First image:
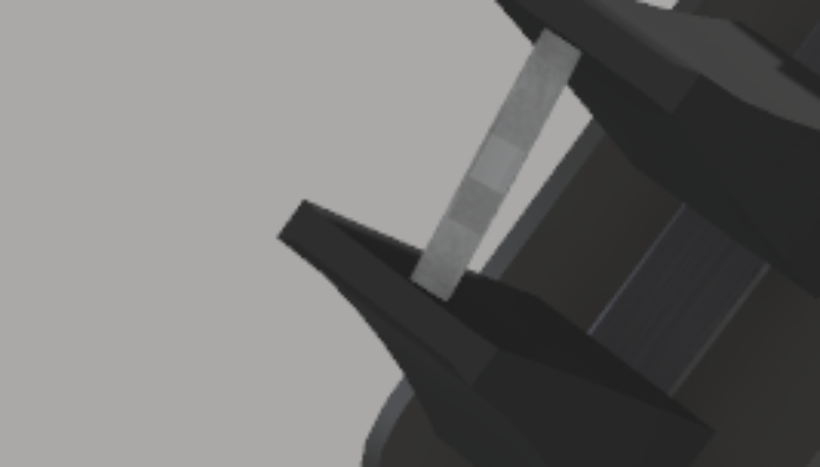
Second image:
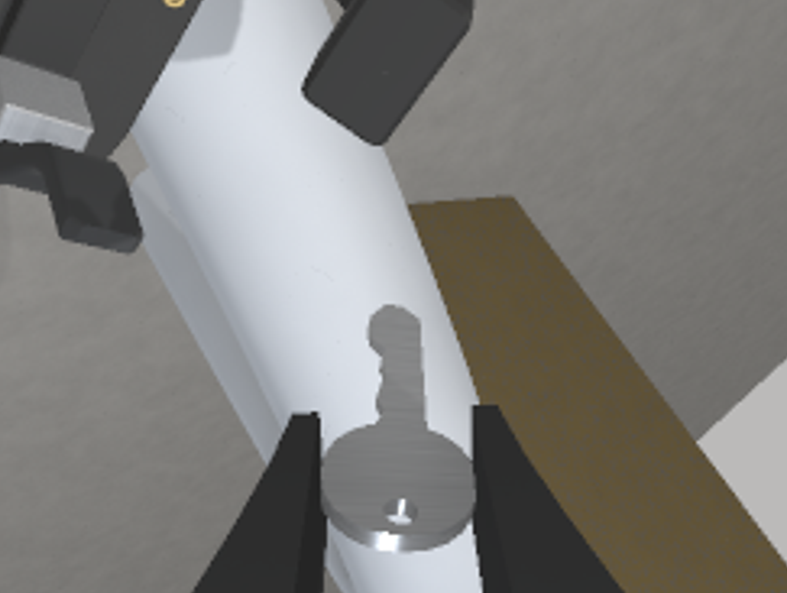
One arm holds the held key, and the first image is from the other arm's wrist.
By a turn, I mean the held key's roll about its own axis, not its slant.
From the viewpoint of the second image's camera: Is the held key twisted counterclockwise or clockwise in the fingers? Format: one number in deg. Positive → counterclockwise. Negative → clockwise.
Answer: -8
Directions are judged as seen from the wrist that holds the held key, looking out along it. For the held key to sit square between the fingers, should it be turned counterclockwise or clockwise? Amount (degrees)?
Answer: 8° counterclockwise
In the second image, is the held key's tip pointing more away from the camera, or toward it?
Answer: away
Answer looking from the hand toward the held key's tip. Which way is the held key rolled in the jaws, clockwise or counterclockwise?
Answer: clockwise
